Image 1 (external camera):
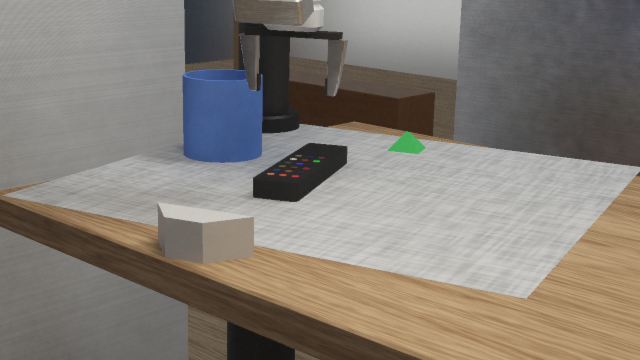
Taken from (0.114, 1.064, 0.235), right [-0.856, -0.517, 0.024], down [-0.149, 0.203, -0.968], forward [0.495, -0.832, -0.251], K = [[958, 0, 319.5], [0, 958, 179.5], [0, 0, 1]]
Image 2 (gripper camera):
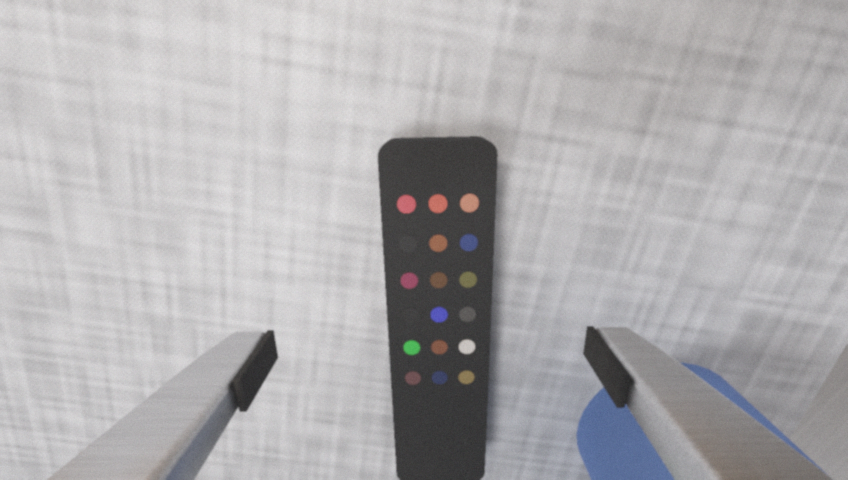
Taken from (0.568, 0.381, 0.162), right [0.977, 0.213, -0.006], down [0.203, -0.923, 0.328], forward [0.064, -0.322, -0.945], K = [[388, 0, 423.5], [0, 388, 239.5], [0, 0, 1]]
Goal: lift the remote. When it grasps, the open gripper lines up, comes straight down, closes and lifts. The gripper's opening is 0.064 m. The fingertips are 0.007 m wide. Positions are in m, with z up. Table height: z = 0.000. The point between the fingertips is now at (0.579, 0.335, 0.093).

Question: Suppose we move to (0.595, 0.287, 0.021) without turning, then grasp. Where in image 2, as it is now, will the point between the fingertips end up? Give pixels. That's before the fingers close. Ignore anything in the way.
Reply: (442, 347)

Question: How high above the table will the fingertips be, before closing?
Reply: 0.021 m

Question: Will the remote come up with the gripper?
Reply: No

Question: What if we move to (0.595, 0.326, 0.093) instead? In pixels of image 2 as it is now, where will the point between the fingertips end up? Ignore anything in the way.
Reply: (493, 393)

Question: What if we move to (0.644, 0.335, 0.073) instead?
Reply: (668, 344)
